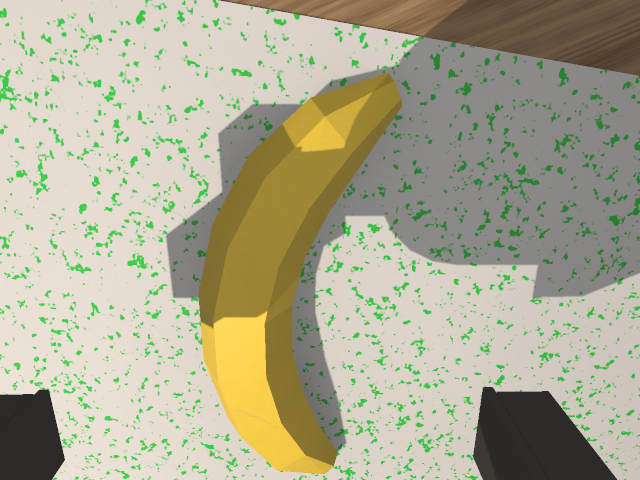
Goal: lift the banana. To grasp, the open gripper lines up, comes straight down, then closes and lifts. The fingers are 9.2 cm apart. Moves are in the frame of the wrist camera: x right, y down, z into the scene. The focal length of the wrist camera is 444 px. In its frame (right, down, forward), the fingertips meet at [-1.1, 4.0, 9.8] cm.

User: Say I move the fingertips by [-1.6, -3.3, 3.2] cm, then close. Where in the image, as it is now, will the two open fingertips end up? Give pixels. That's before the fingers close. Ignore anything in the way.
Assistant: [68, 266] and [382, 266]

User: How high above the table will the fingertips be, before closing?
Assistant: 0.6 cm

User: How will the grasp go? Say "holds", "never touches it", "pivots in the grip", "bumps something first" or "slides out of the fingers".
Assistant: holds

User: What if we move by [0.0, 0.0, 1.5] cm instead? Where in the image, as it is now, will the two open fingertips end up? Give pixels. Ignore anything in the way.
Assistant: [92, 400] and [456, 398]
